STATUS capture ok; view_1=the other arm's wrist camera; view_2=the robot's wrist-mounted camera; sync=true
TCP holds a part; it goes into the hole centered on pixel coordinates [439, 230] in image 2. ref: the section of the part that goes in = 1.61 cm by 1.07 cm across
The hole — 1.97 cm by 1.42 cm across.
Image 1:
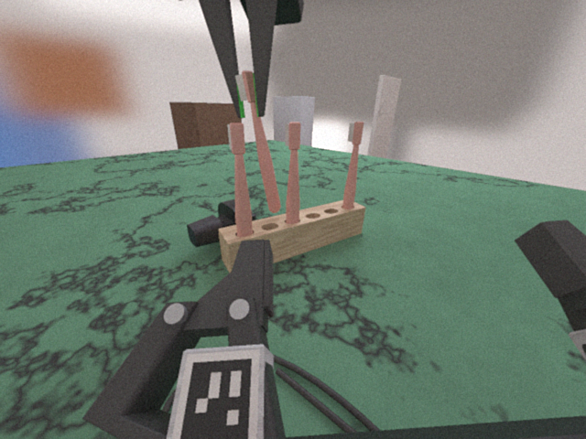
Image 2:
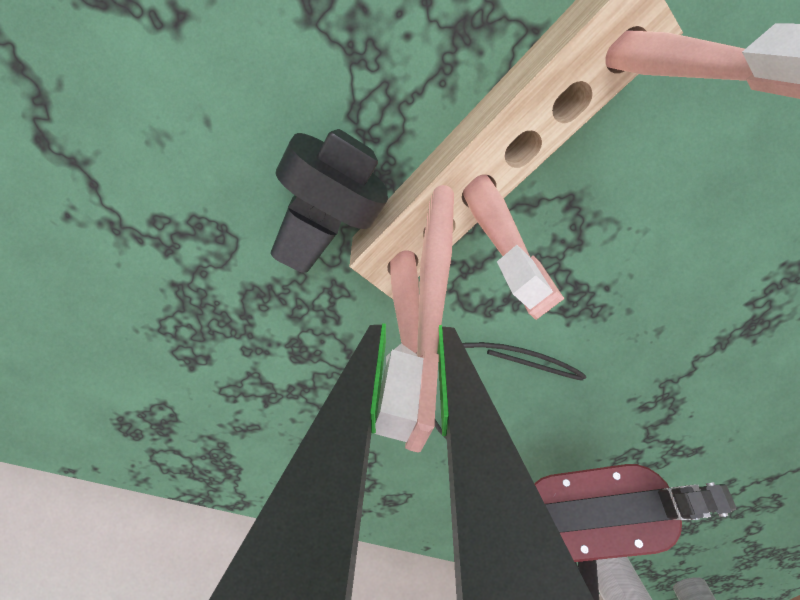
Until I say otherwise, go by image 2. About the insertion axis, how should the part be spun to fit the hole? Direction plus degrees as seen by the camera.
CW 28°
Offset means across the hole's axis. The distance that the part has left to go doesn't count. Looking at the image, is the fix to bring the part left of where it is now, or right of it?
The fix is to bring it left.
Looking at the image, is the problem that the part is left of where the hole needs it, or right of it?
It's right of it.
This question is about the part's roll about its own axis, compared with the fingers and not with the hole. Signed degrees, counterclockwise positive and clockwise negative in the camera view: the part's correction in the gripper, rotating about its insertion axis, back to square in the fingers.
15°
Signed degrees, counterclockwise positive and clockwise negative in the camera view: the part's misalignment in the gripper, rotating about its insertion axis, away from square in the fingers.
-15°
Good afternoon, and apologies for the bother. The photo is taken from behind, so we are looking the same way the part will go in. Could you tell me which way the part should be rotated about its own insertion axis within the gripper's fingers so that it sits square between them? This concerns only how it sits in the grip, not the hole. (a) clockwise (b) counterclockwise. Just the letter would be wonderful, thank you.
b
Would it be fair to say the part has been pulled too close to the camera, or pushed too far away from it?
pulled
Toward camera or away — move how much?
21.0 mm away from the camera.
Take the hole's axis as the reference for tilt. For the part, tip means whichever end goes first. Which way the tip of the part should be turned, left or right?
It should be turned to the left.
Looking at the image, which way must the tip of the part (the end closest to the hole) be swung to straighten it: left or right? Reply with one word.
left
